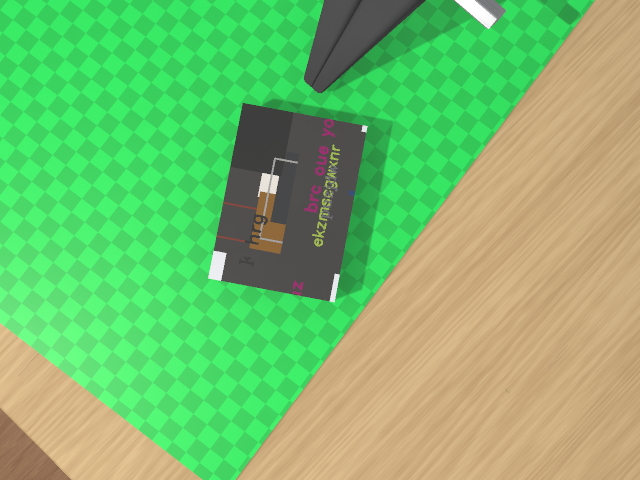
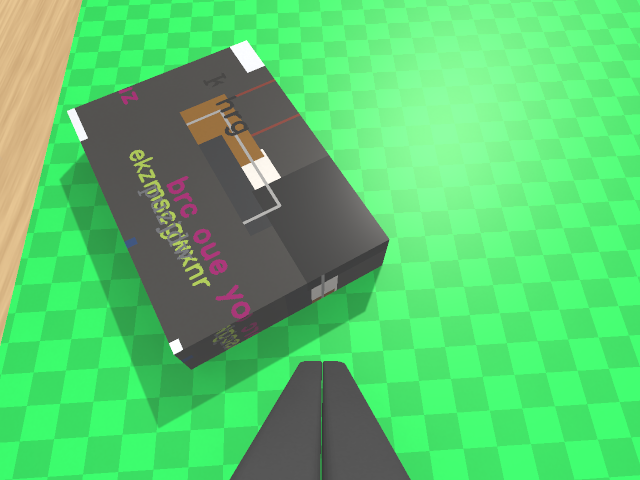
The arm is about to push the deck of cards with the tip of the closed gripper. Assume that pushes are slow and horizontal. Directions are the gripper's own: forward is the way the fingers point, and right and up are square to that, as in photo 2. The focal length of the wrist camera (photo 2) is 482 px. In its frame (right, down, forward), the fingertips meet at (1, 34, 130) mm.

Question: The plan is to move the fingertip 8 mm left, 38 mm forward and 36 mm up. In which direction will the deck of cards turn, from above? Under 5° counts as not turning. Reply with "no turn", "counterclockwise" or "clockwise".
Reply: counterclockwise
